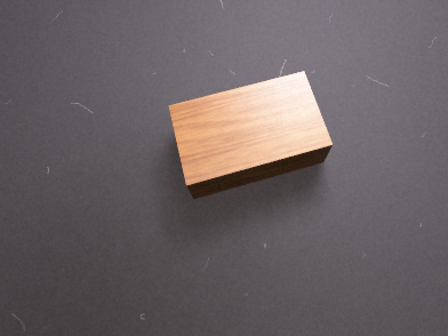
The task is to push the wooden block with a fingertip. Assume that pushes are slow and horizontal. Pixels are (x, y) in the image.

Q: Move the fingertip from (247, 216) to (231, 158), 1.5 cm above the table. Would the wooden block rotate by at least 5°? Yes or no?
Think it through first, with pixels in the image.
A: In the image, it goes mostly up.
The center of mass is at (249, 135).
The push's line passes left of the center of mass.
Pushing up, left of the center of mass, turns it clockwise.
Answer: Yes
